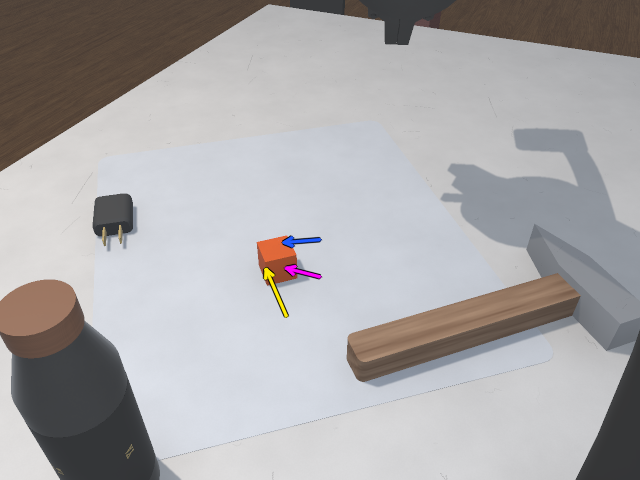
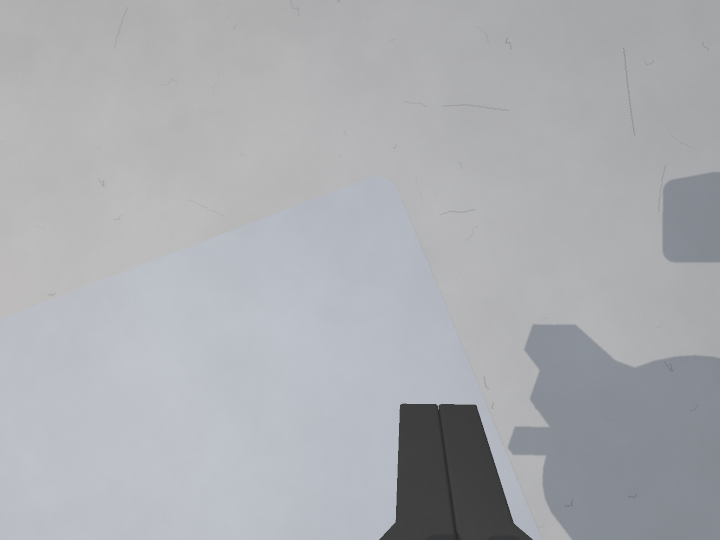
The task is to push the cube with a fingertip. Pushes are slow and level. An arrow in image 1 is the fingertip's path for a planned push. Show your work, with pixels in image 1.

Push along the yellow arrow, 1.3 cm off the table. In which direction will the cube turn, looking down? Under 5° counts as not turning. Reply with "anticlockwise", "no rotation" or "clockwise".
Center of mass: (277, 260)
Path: (286, 315) to (266, 269)
Looking along the push, its line passes 1.1 cm left of the center of mass.
Pushing on the left turns it clockwise.
Answer: clockwise
